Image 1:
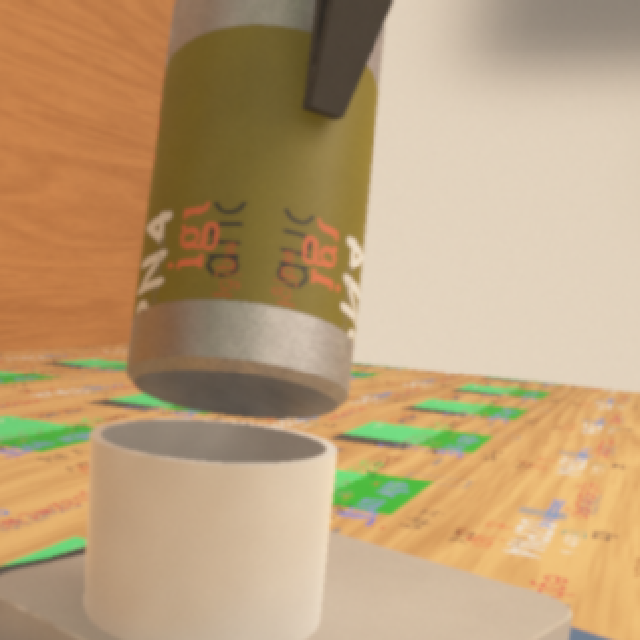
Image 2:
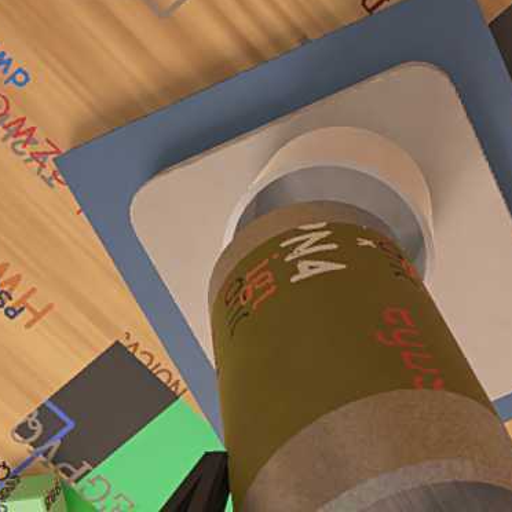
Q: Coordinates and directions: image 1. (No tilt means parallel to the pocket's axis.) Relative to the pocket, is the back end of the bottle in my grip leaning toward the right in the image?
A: Yes

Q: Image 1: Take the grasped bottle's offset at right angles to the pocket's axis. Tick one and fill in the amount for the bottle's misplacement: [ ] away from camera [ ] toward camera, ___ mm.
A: Toward camera, 2.2 mm

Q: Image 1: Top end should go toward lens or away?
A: toward

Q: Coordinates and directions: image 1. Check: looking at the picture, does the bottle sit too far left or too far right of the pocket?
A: Too far right
